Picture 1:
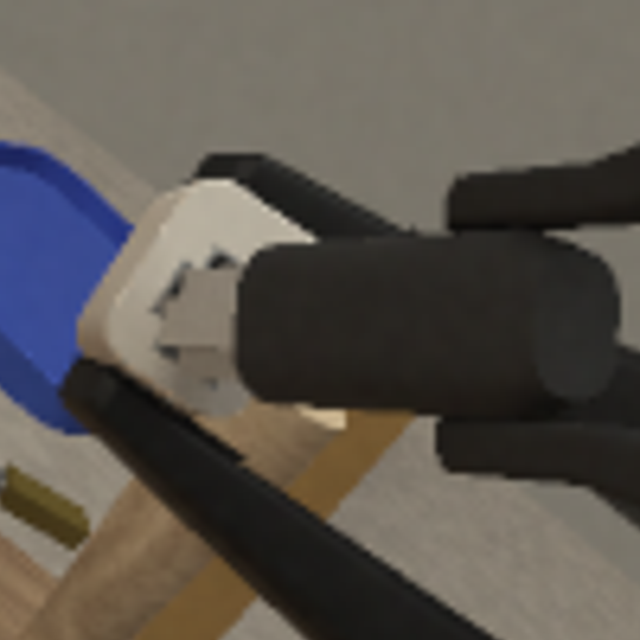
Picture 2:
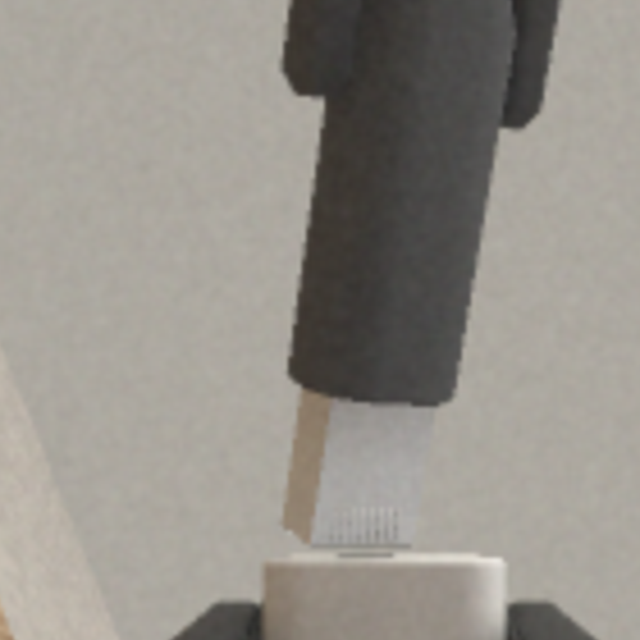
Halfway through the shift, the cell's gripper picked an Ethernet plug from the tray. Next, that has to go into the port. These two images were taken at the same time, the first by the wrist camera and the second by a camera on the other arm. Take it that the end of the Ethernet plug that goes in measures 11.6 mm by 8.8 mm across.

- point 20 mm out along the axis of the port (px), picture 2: [365, 356]
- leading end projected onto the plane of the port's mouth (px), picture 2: [347, 557]

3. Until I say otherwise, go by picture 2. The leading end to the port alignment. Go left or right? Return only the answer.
right

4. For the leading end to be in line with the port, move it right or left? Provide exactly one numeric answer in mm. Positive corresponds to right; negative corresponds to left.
1.8

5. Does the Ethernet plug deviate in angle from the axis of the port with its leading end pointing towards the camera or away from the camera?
away

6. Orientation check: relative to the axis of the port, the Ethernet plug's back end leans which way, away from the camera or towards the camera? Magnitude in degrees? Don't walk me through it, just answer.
towards, 16 degrees
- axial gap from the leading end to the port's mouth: 2.1 mm
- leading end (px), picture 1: [204, 325]

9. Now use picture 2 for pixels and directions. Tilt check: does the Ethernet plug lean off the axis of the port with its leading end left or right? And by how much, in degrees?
left, 9 degrees

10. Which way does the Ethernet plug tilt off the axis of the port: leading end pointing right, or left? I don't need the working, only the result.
left
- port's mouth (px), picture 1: [215, 317]
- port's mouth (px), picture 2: [364, 557]
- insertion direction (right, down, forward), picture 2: [0.00, 1.00, -0.02]
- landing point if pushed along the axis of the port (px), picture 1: [198, 325]
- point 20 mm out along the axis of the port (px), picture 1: [270, 312]

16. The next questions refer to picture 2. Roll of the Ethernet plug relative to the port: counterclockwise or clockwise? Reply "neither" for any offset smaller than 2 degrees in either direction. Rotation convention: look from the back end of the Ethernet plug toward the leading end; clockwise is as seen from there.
counterclockwise
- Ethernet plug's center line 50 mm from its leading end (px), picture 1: [527, 324]
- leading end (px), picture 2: [347, 536]
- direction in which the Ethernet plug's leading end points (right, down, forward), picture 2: [-0.15, 0.96, 0.24]
